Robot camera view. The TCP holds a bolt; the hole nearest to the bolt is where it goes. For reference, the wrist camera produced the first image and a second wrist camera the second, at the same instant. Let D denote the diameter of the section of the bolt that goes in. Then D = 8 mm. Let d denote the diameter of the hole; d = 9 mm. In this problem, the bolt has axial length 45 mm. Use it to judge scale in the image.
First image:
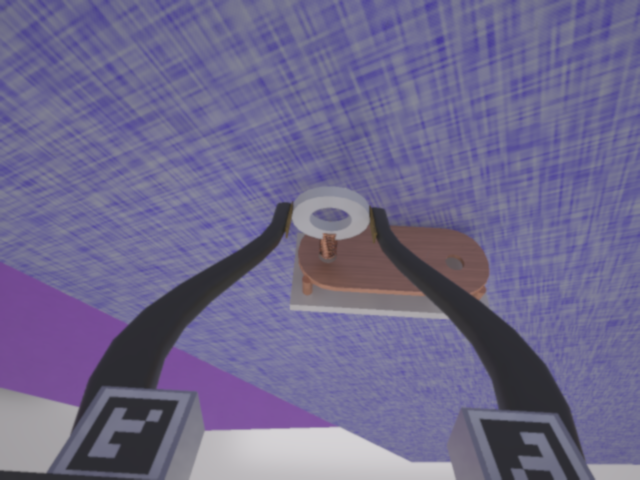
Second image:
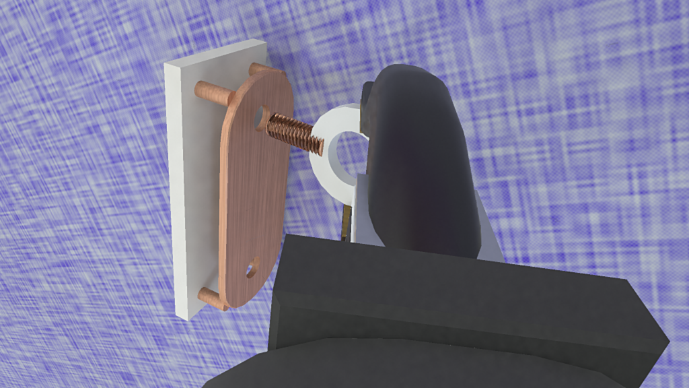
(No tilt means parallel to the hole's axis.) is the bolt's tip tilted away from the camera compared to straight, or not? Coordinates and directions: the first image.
yes
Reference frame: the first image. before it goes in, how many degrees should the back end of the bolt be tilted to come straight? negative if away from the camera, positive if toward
-6°
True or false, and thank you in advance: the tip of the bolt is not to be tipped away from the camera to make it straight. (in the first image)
True
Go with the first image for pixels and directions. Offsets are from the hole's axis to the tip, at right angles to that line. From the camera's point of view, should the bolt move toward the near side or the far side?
Toward the far side.
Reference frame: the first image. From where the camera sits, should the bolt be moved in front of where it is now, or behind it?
behind
